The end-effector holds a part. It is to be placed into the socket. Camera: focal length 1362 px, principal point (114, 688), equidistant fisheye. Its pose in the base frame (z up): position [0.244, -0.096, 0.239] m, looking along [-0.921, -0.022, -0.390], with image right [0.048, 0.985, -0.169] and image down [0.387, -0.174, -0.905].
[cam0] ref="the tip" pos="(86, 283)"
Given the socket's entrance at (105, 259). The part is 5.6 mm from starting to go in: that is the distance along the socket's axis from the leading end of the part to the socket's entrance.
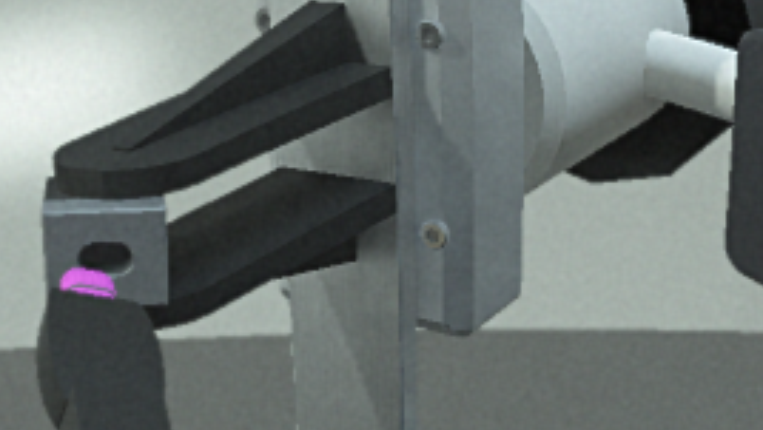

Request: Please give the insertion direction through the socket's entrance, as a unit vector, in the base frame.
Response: [-0.98, 0.06, 0.16]
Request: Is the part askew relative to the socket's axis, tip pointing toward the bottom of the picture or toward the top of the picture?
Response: Up
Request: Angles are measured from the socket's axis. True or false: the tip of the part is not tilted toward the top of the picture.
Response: False
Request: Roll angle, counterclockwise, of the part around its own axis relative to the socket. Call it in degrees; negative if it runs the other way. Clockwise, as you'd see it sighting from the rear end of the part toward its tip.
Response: -16.4
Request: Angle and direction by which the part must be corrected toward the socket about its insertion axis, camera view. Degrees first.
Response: 16.4° counterclockwise
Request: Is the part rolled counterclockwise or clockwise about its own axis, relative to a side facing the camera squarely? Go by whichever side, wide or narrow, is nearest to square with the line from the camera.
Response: Clockwise
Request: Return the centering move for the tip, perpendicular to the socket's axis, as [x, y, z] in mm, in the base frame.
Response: [0.3, 2.5, 1.1]
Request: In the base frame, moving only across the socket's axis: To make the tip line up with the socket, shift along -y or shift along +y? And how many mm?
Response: 2.5 mm +y
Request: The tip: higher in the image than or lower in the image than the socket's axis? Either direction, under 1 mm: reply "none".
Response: Lower
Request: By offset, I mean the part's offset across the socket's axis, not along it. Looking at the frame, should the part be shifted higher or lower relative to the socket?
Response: Higher
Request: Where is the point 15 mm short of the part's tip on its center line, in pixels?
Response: (97, 352)
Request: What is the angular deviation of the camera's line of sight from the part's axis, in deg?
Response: 32.3
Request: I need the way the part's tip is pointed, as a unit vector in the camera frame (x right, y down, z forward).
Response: [-0.10, -0.75, 0.65]
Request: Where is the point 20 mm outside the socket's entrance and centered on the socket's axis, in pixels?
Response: (107, 304)
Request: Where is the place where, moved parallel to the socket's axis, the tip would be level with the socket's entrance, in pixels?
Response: (87, 271)
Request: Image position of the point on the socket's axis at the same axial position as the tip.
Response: (106, 271)
